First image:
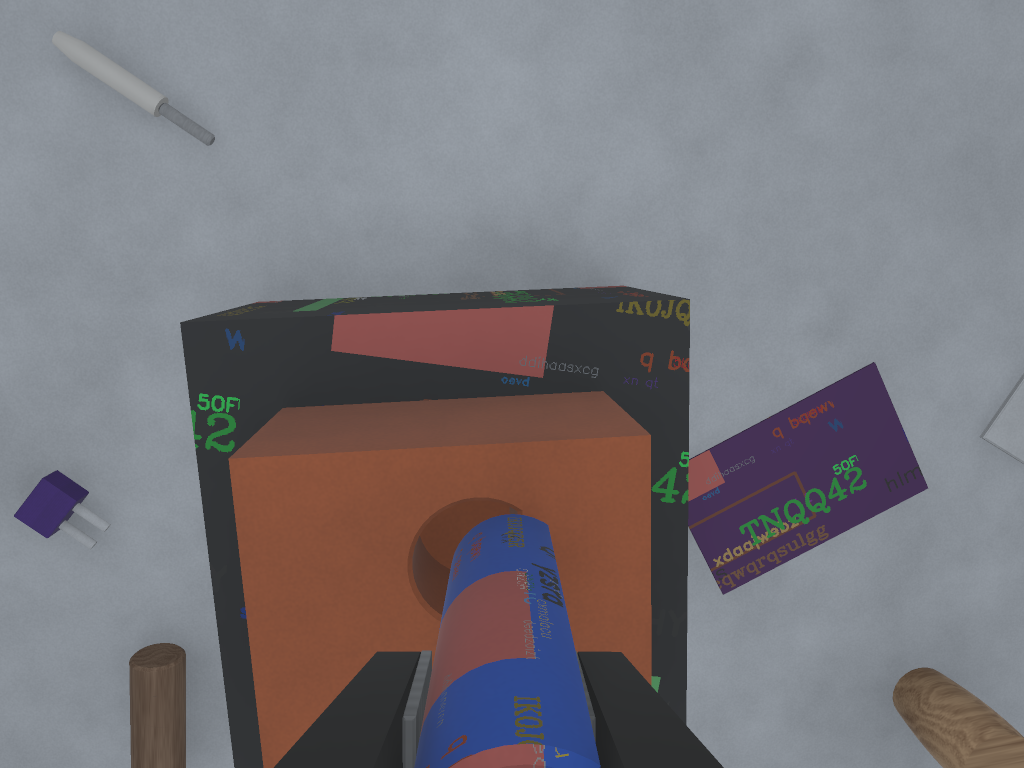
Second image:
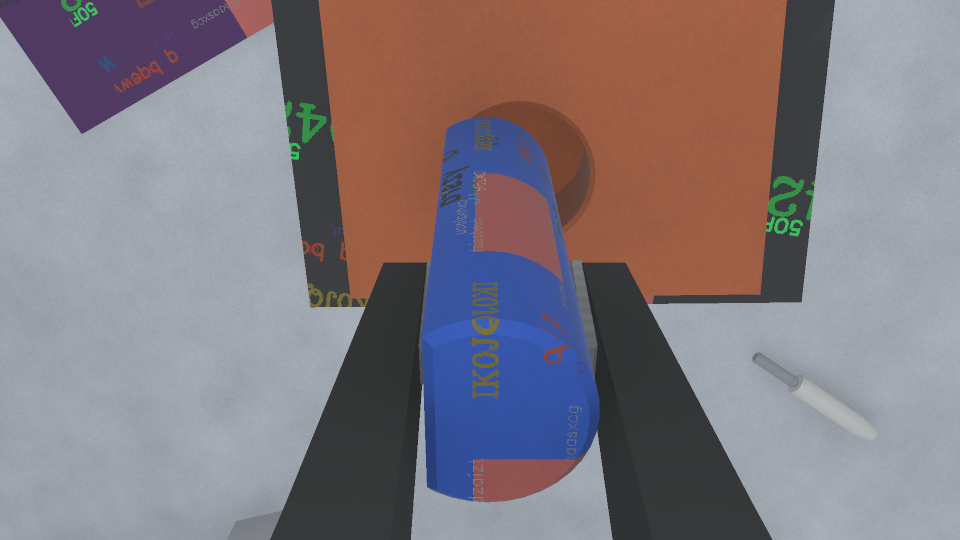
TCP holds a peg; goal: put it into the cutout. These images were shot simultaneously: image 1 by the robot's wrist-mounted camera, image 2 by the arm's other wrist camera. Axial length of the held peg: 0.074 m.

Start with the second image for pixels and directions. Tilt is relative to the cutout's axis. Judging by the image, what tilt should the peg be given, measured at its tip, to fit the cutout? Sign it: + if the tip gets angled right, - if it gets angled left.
4.3°
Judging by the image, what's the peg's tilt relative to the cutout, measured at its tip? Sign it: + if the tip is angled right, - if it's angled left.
-4.3°
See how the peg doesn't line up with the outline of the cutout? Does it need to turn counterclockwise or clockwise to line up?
counterclockwise
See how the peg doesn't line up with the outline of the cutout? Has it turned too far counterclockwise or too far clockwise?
clockwise
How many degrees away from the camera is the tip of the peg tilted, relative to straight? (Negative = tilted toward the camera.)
-3.4°
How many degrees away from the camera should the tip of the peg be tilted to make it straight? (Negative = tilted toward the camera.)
3.4°
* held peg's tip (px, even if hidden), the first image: x=512, y=571
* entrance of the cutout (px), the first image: x=479, y=565
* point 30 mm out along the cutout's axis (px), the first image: x=486, y=648
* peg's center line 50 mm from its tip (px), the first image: x=519, y=721
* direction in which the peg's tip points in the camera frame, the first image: [0.00, -0.12, 0.99]
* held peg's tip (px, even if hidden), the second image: x=484, y=178
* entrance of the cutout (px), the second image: x=519, y=176
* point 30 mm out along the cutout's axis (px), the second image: x=514, y=231
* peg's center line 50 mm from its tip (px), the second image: x=486, y=311
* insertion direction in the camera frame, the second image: [0.07, -0.38, 0.92]
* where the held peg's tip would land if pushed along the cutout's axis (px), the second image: x=485, y=174
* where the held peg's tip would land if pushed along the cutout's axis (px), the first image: x=511, y=566
